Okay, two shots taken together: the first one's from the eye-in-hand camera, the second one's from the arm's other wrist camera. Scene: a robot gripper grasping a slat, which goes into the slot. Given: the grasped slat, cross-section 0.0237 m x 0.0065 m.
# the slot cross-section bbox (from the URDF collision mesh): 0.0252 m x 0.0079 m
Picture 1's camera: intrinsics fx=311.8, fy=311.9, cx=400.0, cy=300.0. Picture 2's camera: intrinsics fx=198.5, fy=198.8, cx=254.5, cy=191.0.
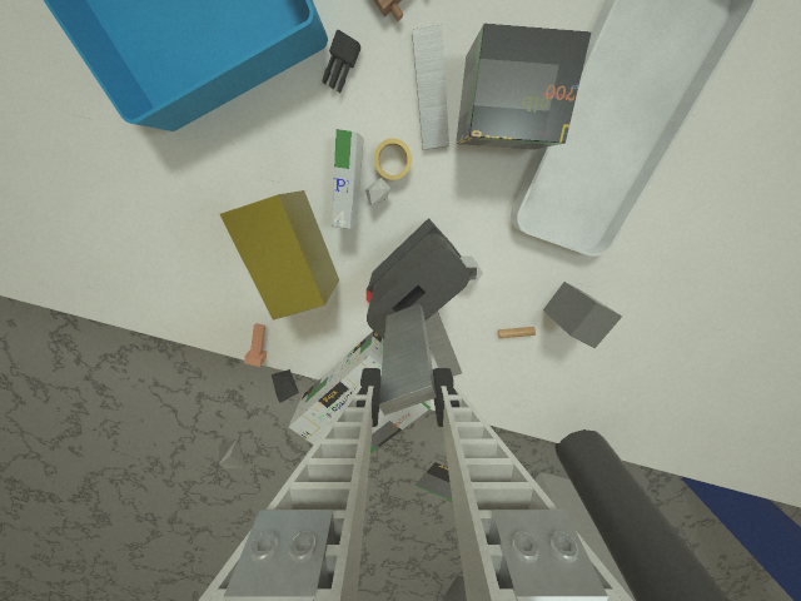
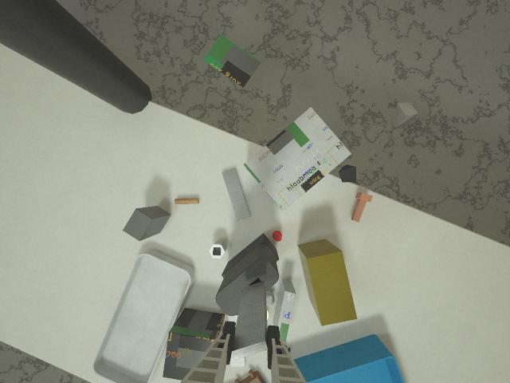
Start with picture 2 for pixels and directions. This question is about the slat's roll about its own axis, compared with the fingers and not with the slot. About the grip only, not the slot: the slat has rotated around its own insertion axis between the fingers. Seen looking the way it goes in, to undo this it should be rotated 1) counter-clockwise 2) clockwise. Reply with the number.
2
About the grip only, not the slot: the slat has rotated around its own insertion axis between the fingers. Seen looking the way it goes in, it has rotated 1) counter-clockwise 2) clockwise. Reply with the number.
1
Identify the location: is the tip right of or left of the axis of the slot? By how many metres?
0.0027 m right
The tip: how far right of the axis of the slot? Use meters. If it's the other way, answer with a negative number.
0.0027
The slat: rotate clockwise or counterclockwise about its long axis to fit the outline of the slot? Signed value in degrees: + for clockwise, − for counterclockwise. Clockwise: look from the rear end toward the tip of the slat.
-20
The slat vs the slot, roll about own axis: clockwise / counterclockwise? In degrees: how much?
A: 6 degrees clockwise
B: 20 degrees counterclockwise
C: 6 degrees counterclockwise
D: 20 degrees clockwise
D
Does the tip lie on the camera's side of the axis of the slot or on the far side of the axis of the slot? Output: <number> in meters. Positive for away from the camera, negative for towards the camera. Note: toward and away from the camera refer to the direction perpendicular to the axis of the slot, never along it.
-0.0052
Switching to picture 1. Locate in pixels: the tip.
(404, 313)
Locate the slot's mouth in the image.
(408, 300)
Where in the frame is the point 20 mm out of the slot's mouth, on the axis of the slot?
(409, 312)
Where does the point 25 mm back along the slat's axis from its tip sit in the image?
(405, 330)
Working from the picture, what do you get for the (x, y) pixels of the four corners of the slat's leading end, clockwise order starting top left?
(386, 315), (419, 302), (423, 310), (390, 323)
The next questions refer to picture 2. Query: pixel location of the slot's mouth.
(252, 287)
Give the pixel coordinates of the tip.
(254, 286)
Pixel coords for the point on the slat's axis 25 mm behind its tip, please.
(253, 299)
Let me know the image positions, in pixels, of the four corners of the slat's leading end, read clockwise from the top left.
(243, 287), (263, 280), (265, 286), (245, 293)
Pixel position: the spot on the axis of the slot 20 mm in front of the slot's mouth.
(251, 296)
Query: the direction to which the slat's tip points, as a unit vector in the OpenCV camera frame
[0.03, 0.00, 1.00]
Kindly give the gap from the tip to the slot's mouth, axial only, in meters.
0.0099
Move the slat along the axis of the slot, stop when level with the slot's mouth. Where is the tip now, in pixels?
(254, 282)
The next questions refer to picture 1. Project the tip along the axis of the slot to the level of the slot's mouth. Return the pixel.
(404, 307)
